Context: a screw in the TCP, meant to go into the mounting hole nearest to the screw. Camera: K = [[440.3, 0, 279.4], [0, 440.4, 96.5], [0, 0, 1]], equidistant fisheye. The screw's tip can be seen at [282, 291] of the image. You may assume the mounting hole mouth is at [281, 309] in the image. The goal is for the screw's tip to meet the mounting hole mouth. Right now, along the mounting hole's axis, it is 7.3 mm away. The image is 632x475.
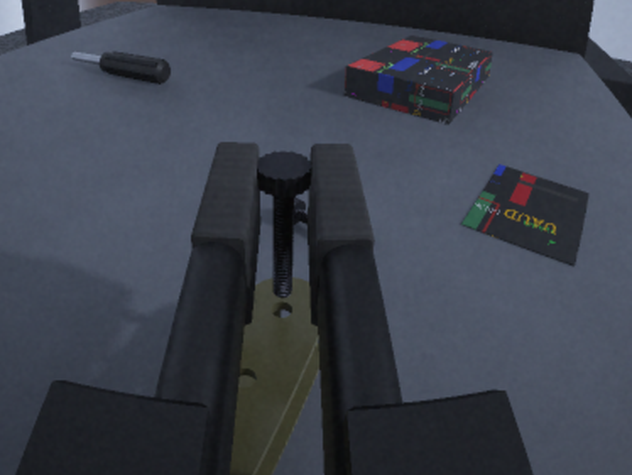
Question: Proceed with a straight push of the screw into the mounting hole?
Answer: Yes. It's lined up and straight, so guide it straight in.
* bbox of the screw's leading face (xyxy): [273, 285, 291, 298]
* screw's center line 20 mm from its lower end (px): [283, 234]
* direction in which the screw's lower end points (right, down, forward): [0.00, 0.93, 0.37]
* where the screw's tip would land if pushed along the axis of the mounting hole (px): [282, 309]
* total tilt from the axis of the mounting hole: 0 degrees
